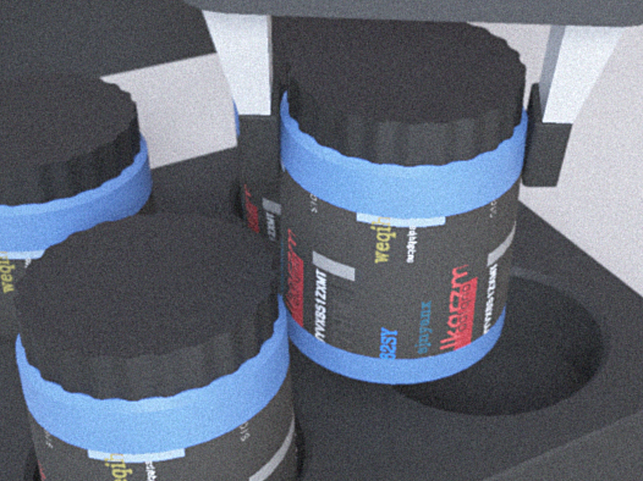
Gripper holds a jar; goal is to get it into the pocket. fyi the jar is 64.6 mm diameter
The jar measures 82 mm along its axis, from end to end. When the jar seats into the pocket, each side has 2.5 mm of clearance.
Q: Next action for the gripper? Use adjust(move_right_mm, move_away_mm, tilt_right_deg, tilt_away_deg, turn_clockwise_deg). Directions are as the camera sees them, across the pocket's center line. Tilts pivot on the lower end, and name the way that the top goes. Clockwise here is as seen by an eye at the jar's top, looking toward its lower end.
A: adjust(27.4, 1.8, -4, 3, 0)
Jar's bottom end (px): (392, 312)
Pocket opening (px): (486, 333)
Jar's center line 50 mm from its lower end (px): (401, 169)
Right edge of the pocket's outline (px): (603, 333)
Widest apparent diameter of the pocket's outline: 235 px
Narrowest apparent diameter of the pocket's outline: 142 px
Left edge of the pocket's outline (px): (368, 334)
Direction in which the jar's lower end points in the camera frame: [-0.07, 0.84, 0.54]
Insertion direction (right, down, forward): [-0.01, 0.87, 0.50]
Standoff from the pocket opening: 9.0 mm
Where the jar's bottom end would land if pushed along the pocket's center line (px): (393, 337)
